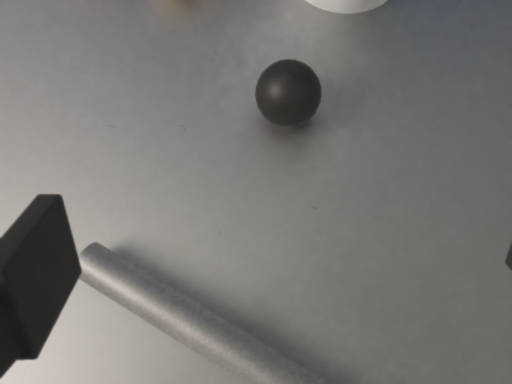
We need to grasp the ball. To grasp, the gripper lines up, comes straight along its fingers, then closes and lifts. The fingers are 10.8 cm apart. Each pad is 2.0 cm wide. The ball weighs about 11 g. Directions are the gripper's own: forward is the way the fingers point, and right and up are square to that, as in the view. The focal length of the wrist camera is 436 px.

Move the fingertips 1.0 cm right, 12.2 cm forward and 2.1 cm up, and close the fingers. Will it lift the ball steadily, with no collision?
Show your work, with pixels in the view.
Open fingertips: (176, 46) and (408, 42)
Their height above the table: 3.9 cm
Way in: clear.
The fingers overlap it by 0.3 cm from their tips.
They meet a corner or a slope.
That's too steep for friction to hold.
Answer: No.
